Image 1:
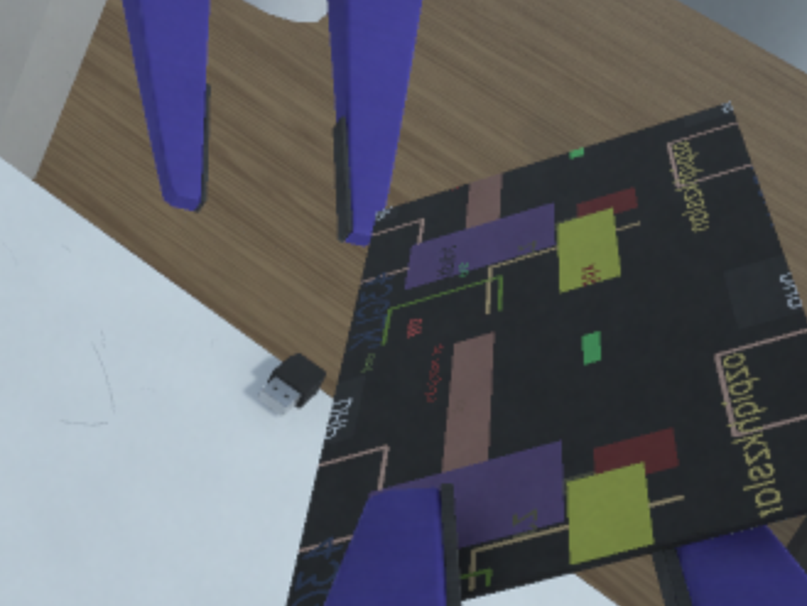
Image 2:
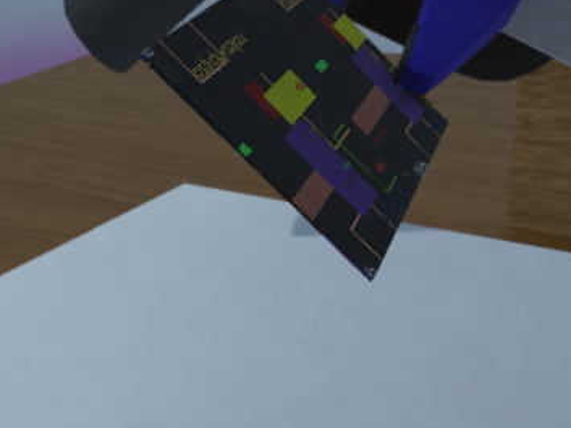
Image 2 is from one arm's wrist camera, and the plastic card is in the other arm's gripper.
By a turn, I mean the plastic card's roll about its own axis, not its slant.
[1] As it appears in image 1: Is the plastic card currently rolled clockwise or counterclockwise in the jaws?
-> Counterclockwise

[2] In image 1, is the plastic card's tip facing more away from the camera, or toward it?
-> Away

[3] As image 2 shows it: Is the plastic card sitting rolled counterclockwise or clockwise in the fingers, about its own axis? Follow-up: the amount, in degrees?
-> Clockwise, 17°

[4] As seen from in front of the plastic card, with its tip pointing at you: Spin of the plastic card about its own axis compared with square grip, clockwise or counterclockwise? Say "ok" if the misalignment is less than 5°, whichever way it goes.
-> Clockwise

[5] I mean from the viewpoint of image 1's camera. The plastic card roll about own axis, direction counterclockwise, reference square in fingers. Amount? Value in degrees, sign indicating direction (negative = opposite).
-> 17
